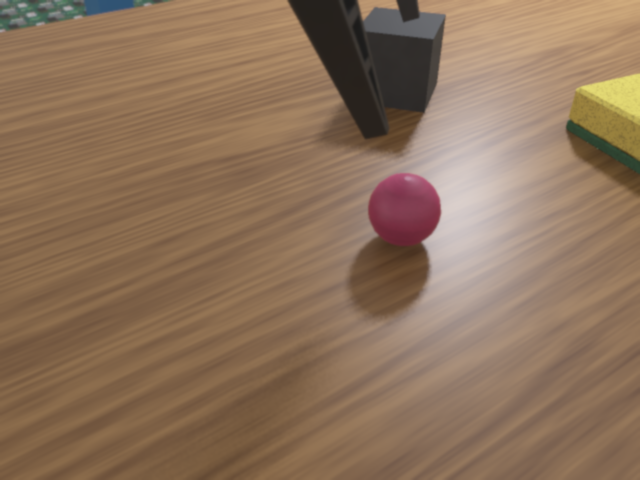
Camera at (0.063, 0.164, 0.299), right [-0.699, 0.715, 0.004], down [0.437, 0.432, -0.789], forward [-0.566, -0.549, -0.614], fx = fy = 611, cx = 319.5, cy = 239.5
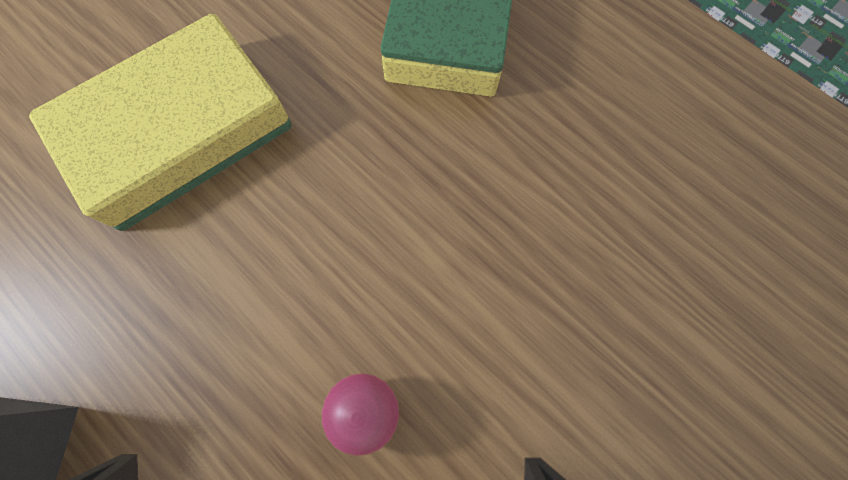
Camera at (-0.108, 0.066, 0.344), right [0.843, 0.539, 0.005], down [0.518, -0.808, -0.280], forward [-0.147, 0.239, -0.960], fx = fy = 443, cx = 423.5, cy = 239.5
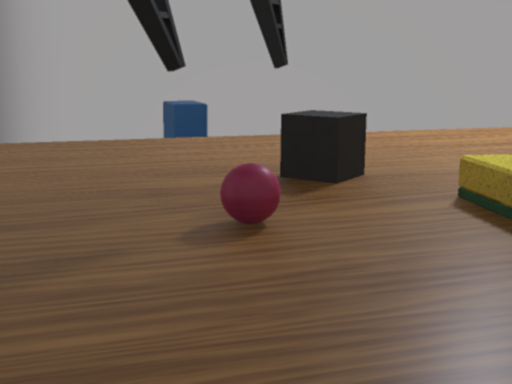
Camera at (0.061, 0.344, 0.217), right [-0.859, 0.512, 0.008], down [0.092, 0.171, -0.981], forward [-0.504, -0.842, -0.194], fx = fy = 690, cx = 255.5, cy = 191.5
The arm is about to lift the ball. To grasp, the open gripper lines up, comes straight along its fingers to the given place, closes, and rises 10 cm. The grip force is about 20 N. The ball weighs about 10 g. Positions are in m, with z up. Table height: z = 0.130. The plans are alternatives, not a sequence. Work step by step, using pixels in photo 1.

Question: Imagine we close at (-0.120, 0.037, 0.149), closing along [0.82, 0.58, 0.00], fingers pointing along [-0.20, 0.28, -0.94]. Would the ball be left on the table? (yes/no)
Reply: Open fingertips: (397, 282) and (410, 144)
Their height above the table: 0.019 m
Way in: clear.
The fingers overlap it by 0.013 m from their tips.
Width at the pads: 0.030 m
Once gripped, the pads press on it about 10° from head-on.
Weight: about 10 g
Center of mass: (404, 209)
The pads can hold that.
Answer: no

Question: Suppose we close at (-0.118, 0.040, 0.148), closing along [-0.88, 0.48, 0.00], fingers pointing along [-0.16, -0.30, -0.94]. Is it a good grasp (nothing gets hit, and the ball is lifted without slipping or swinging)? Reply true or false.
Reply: Open fingertips: (288, 231) and (513, 190)
Their height above the table: 0.018 m
Way in: clear.
The fingers overlap it by 0.013 m from their tips.
Width at the pads: 0.030 m
Once gripped, the pads press on it about 10° from head-on.
Weight: about 10 g
Center of mass: (404, 209)
The pads can hold that.
Answer: true

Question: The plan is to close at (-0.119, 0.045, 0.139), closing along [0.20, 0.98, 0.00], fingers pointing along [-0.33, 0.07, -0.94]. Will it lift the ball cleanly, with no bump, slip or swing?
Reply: Open fingertips: (345, 178) and (507, 300)
Their height above the table: 0.009 m
Way in: clear.
The fingers overlap it by 0.023 m from their tips.
Width at the pads: 0.031 m
Once gripped, the pads press on it head-on.
Weight: about 10 g
Center of mass: (404, 209)
The pads can hold that.
Answer: Yes.

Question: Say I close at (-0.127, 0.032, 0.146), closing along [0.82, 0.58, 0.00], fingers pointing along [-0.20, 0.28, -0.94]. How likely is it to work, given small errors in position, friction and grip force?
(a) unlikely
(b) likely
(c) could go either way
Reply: Open fingertips: (398, 273) and (410, 141)
Their height above the table: 0.016 m
Way in: clear.
The fingers overlap it by 0.016 m from their tips.
Width at the pads: 0.031 m
Once gripped, the pads press on it head-on.
Weight: about 10 g
Center of mass: (404, 209)
The pads can hold that.
Answer: b
